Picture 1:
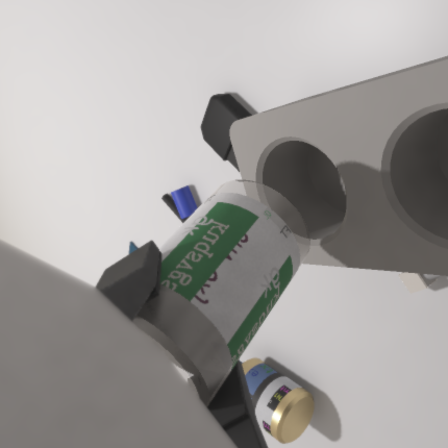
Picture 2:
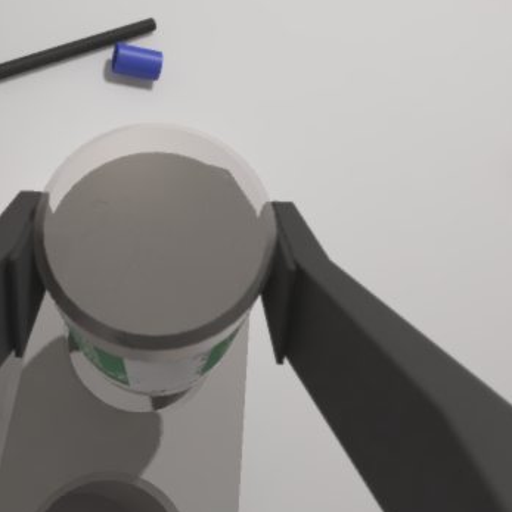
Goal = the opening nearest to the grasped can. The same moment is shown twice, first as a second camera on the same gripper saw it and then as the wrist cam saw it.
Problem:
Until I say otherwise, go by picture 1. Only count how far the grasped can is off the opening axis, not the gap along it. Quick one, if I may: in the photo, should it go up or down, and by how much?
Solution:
Up, 4.1 mm
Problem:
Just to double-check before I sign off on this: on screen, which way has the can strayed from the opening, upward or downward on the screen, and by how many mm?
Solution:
Downward, 4.1 mm
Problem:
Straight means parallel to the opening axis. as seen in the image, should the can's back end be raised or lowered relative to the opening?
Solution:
it should be raised.
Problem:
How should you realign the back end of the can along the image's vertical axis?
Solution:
Tilt it up
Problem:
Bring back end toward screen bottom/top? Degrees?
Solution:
Toward screen top, 18°
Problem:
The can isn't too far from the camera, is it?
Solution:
No, it isn't.
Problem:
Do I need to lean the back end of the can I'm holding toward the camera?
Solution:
No.
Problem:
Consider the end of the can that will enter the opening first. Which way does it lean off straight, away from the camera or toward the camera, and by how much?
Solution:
Away from the camera, 5°
